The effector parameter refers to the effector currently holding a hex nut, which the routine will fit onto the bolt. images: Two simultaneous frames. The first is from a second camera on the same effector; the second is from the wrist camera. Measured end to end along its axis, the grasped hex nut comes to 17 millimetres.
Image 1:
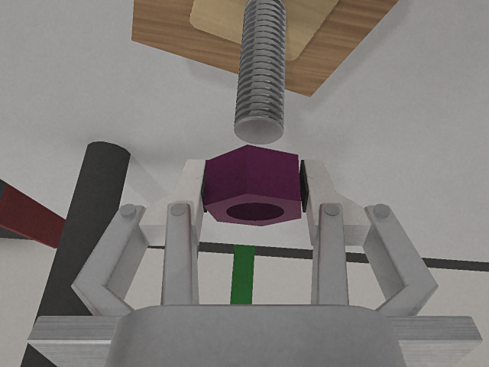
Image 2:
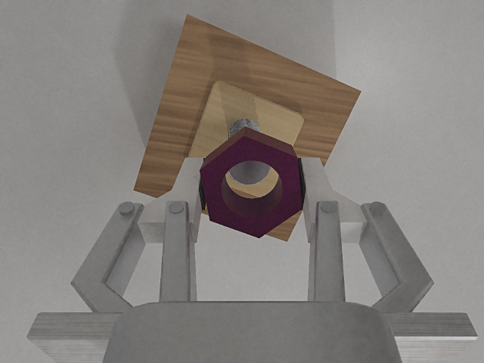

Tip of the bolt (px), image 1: (258, 132)
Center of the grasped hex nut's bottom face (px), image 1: (255, 168)
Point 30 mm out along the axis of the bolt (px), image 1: (254, 206)
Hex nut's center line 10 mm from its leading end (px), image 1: (255, 193)
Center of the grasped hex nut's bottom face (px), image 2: (252, 173)
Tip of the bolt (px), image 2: (249, 164)
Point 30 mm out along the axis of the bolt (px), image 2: (252, 190)
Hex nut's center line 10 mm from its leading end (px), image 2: (252, 182)
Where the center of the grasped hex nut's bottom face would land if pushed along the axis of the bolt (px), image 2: (250, 162)
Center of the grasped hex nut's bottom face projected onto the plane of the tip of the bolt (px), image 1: (257, 134)
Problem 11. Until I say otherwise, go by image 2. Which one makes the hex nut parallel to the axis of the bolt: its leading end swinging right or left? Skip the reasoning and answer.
Left
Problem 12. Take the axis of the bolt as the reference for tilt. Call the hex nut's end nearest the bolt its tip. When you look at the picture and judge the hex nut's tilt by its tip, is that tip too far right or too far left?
The tip is too far right.
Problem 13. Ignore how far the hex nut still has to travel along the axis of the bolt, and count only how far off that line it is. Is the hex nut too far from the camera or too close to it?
Too close to the camera, by 1 mm.
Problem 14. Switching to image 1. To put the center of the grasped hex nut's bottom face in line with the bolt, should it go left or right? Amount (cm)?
0.1 cm right
